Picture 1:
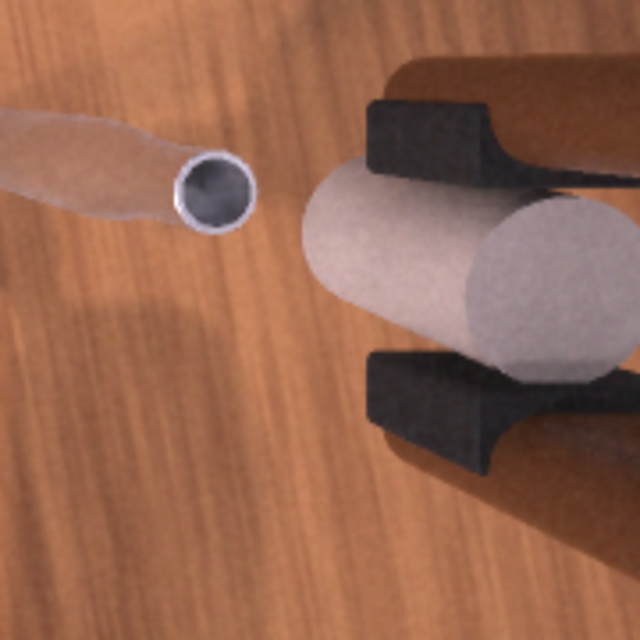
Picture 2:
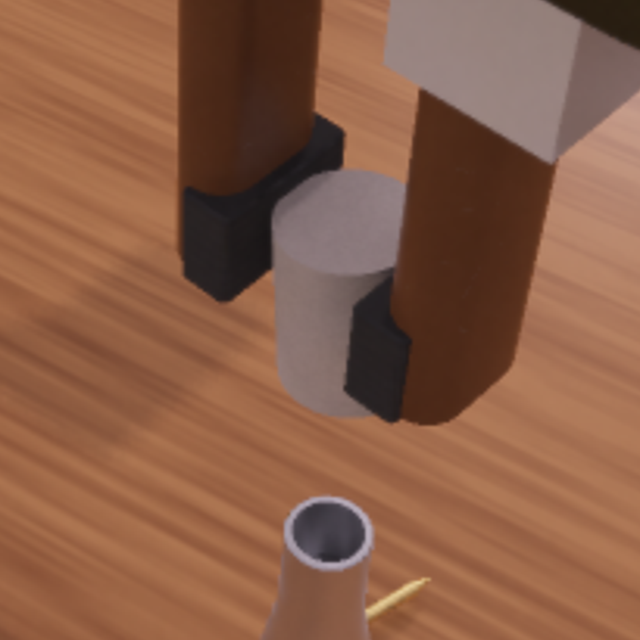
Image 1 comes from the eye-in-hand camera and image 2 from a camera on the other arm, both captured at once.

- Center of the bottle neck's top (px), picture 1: (216, 192)
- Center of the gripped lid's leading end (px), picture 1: (378, 229)
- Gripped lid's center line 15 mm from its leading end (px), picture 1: (465, 259)
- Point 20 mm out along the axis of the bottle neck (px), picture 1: (287, 207)
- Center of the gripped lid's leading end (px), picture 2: (349, 365)
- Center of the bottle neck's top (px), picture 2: (328, 531)
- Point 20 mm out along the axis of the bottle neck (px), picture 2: (336, 457)
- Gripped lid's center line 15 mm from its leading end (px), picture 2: (349, 291)
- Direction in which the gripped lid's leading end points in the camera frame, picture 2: [0.11, 0.71, 0.70]
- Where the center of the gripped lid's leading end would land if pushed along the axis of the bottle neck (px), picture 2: (331, 528)
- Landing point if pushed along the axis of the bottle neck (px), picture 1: (212, 193)
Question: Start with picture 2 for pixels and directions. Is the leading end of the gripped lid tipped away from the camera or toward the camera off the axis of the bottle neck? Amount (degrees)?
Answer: Toward, 3°
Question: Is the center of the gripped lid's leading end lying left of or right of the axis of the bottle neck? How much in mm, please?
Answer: Right, 0.3 mm
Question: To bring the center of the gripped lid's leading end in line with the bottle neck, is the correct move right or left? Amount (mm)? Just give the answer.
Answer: Left, 0.3 mm
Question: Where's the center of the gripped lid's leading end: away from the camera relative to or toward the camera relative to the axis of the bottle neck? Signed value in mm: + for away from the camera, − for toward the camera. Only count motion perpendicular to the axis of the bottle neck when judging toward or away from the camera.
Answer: 0.7
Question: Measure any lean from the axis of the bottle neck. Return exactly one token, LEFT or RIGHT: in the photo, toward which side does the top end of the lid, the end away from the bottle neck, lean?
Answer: LEFT
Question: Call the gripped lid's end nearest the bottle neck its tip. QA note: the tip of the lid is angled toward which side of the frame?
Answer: Right
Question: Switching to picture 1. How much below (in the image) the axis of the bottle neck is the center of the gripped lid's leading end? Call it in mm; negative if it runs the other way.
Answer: 0.3
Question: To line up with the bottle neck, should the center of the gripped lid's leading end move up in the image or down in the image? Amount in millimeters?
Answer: Up, 0.3 mm
